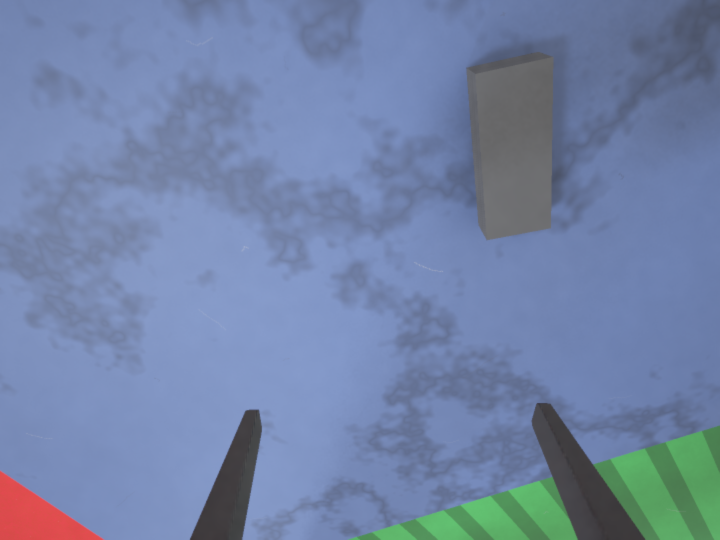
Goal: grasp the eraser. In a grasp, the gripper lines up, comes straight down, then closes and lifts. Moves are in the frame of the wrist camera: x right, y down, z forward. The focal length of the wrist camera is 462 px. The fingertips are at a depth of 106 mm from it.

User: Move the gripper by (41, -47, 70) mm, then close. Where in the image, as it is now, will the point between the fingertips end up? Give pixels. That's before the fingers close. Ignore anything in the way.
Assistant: (489, 235)

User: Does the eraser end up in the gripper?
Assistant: No.
